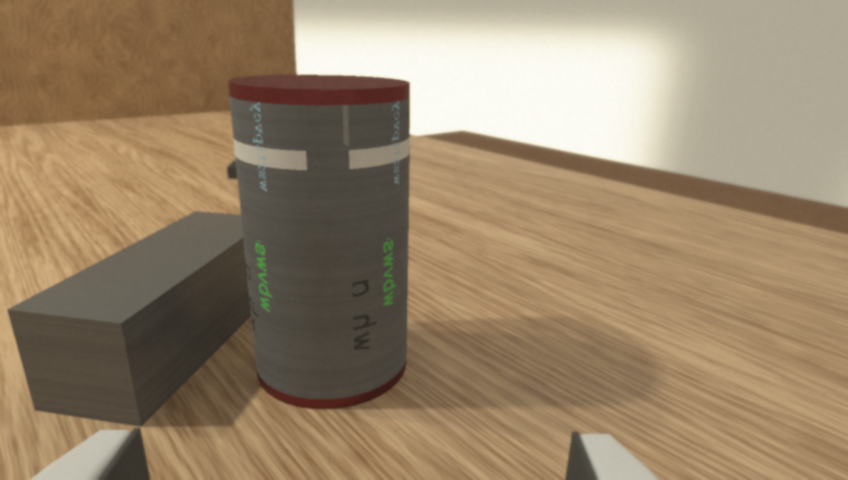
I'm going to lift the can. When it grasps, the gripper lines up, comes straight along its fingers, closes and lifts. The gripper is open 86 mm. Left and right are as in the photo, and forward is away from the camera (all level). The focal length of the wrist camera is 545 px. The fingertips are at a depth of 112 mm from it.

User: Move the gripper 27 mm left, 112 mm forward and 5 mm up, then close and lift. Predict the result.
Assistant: It's held firmly, and lifts cleanly.
